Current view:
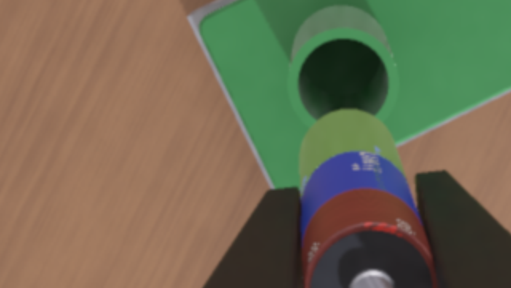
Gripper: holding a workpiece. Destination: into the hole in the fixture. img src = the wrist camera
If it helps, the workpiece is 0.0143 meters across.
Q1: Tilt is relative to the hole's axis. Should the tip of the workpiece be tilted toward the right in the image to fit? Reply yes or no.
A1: yes

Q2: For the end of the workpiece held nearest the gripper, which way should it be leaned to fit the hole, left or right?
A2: left

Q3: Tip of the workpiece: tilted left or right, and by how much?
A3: Left by 2°

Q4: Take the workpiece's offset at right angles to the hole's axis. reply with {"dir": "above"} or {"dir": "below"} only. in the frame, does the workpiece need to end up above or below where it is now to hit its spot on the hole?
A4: {"dir": "above"}

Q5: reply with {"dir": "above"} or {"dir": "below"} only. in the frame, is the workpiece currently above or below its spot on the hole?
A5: {"dir": "below"}

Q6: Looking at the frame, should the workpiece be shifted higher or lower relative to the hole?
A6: Higher
